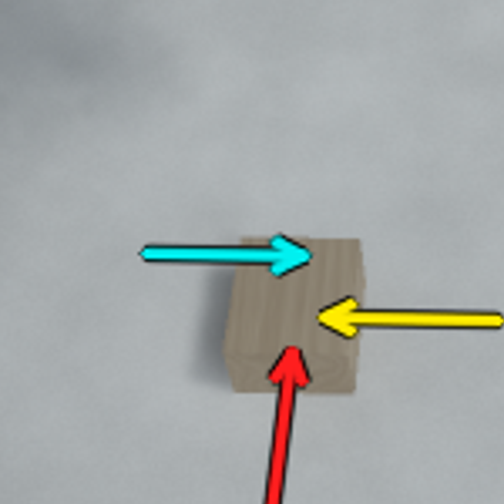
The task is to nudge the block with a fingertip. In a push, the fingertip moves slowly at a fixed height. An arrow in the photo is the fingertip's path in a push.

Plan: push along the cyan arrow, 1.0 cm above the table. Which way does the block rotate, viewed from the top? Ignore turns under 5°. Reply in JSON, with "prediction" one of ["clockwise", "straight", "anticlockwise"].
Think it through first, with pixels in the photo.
The push goes from (147, 253) to (303, 256).
In the photo, it goes mostly right.
The center of mass is at (297, 315). Projected to the push's height, it's at (296, 308).
The push's line passes above the center of mass.
Pushing right, above the center of mass, turns it clockwise.
Answer: {"prediction": "clockwise"}
